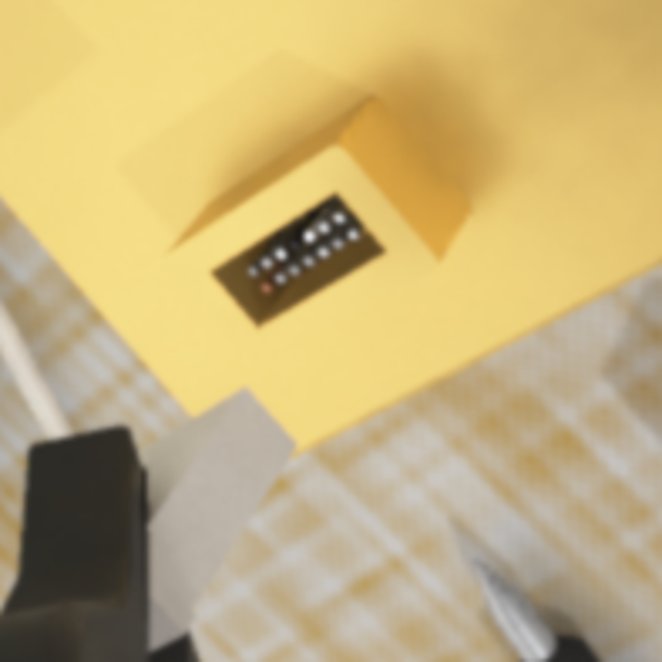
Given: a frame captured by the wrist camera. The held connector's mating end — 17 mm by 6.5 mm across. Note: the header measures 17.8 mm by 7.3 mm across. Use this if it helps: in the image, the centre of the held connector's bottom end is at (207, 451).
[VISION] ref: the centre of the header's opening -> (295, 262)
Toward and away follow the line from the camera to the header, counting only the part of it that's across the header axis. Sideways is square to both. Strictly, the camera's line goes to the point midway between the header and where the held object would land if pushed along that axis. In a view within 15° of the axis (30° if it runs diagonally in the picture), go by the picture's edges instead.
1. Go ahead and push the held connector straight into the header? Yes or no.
No. Move the held connector 3.3 mm left and 1.0 mm toward the camera. Then slide it straight in.
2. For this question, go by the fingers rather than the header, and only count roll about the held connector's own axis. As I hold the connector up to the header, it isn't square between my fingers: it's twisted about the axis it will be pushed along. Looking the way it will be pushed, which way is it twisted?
Counterclockwise
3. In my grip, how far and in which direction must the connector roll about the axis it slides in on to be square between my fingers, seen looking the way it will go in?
32° clockwise
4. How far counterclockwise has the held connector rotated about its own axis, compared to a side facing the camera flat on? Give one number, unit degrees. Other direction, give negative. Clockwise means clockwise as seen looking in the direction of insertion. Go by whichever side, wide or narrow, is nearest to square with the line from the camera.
-18
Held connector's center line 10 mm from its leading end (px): (156, 525)
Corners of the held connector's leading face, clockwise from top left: (120, 460), (247, 383), (299, 442), (170, 516)
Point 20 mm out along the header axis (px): (207, 384)
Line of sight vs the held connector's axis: 46°
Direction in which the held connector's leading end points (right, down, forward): [0.45, -0.46, 0.77]
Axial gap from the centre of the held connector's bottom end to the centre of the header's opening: 25.5 mm
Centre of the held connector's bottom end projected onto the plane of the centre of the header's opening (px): (320, 289)
